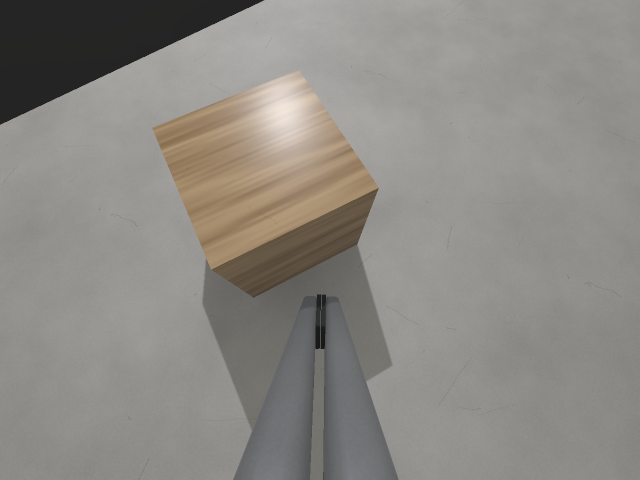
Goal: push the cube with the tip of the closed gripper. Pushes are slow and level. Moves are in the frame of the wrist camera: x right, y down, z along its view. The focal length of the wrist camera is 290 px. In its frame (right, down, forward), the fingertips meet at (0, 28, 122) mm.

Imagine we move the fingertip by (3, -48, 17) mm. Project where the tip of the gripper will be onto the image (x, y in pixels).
(327, 196)

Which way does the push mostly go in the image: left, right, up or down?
up

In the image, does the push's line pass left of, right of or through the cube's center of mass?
Right of it

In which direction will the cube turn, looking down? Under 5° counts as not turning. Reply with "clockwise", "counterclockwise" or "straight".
counterclockwise

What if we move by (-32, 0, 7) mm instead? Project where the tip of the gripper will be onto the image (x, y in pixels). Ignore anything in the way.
(248, 302)

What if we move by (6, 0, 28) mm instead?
(332, 293)
